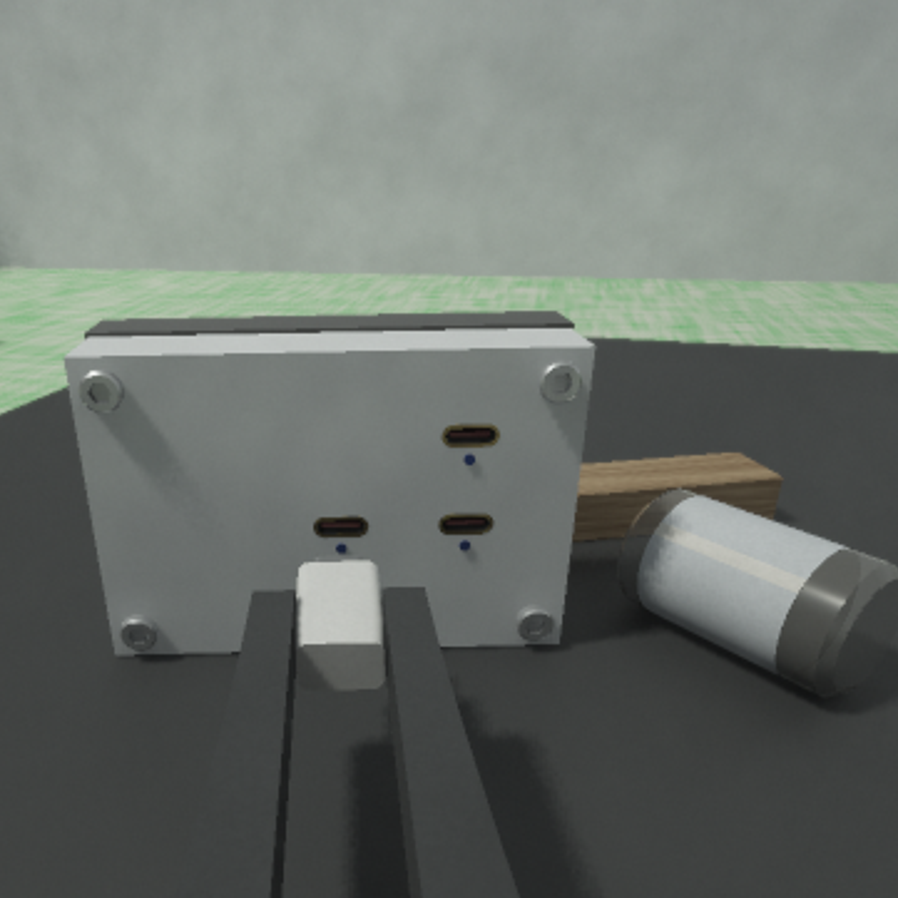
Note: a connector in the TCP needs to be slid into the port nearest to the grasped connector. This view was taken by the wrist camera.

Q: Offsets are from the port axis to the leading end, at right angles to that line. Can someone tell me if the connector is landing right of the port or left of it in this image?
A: It's landing left of it.

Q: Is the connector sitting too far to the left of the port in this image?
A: Yes

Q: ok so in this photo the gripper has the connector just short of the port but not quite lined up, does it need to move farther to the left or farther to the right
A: farther to the right
